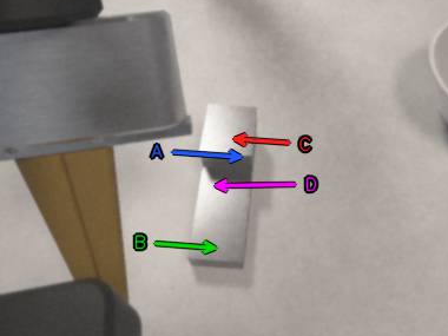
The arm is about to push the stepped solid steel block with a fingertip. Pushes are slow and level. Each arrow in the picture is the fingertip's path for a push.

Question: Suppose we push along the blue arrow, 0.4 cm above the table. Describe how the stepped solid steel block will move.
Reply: It slides, and turns clockwise by about 25° (seen from above).
